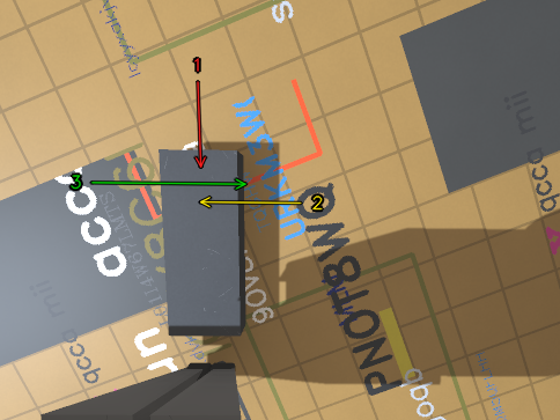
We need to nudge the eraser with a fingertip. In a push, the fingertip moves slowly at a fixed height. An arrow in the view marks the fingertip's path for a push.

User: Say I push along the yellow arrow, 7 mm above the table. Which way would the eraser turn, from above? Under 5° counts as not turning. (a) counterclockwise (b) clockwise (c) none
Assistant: a
